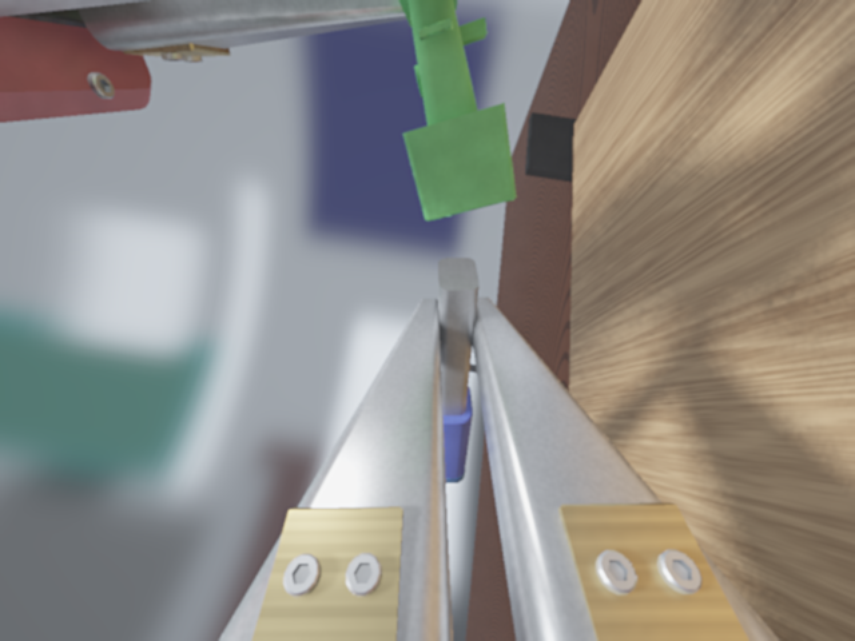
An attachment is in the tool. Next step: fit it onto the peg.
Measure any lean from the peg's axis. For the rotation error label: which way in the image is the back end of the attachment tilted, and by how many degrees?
Left, 15°
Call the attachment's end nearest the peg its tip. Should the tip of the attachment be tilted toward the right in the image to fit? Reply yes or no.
no
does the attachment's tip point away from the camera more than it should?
no
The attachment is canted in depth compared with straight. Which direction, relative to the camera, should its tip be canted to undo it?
Away from the camera
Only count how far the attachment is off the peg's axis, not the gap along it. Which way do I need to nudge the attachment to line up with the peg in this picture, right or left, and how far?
Left, 1.4 mm
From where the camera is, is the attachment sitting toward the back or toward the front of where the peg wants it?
back
